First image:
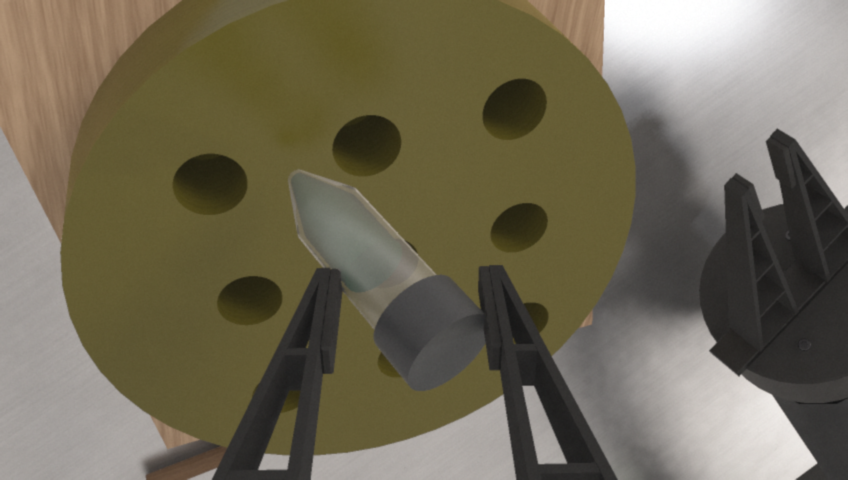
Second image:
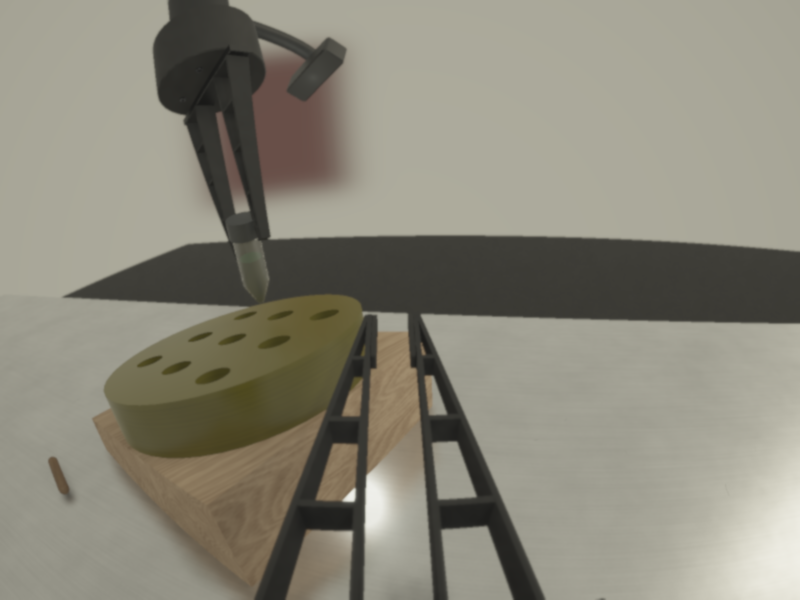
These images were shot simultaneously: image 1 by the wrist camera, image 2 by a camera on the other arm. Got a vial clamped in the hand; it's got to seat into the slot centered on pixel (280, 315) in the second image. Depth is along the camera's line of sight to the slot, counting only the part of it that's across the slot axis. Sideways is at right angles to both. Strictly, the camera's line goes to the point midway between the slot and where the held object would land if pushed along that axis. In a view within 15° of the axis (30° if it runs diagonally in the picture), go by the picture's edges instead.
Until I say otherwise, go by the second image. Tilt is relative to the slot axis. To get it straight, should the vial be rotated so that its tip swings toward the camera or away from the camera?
Toward the camera

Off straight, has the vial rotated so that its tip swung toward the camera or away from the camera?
Away from the camera

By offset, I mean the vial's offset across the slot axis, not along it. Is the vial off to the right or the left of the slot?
It's off to the left.

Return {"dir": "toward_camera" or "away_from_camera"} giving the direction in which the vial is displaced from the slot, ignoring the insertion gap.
{"dir": "away_from_camera"}

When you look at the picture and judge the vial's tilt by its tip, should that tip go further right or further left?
The tip should go further right.

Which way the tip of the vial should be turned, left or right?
It should be turned to the right.

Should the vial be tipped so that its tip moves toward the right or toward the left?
Its tip should move toward the right.
